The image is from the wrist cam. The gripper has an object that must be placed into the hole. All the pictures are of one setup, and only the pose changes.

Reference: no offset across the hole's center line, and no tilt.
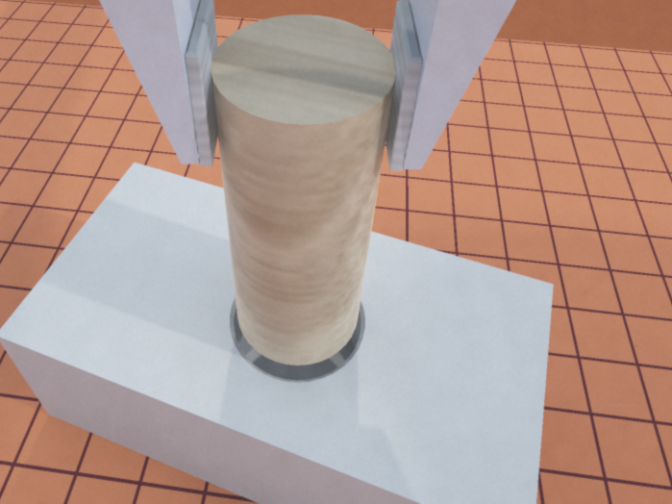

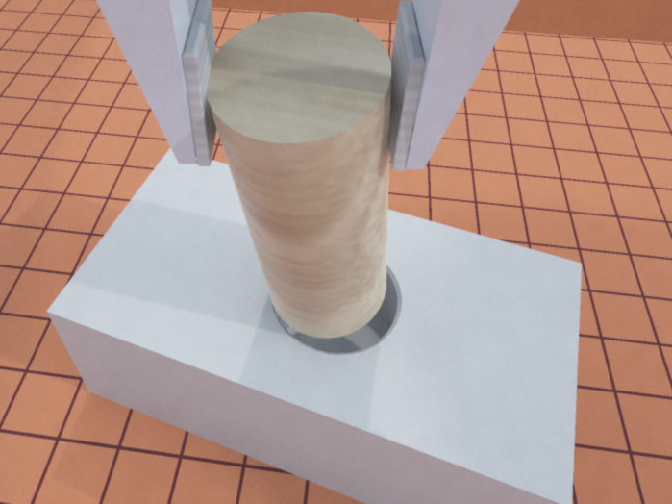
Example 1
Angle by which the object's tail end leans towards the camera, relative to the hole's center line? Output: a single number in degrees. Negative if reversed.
8

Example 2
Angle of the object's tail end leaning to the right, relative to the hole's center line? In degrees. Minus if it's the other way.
-6
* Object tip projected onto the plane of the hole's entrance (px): (326, 293)
